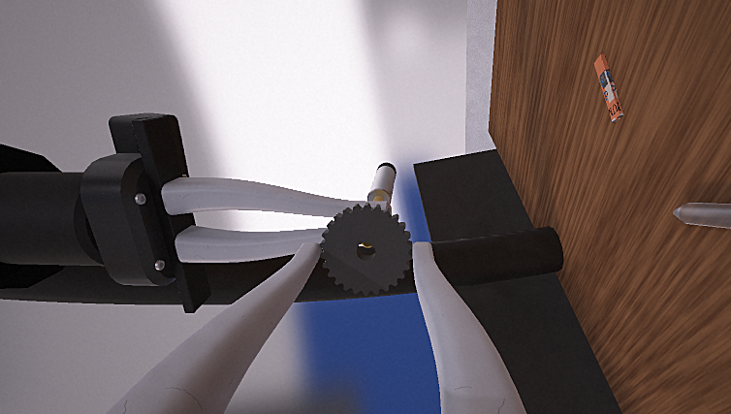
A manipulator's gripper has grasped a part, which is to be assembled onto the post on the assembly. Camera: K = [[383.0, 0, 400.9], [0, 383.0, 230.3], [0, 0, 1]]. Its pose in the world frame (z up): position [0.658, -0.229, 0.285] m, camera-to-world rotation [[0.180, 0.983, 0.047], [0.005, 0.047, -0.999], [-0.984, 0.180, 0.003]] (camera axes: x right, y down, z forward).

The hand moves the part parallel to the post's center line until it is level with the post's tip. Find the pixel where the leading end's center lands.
(369, 240)
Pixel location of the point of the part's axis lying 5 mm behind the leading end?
(366, 250)
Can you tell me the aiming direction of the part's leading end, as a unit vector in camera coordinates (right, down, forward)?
[0.01, -0.22, 0.98]
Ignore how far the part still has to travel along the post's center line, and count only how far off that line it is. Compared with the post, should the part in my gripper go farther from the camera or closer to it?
It should go farther from the camera.
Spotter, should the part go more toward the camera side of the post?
No
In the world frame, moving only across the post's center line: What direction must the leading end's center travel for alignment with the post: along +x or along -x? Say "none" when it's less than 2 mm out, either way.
none
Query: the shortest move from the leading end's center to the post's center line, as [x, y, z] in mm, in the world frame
[0.7, -0.4, 1.1]
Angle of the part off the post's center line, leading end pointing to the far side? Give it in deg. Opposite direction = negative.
11
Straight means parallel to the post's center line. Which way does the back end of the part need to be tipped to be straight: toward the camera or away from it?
The back end needs to be tipped away from the camera.
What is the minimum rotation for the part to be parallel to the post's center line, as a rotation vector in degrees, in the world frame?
[3, 0, -10]
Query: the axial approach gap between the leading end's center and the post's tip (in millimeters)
6 mm
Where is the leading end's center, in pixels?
(367, 246)
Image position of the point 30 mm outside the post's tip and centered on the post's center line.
(358, 277)
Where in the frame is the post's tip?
(367, 242)
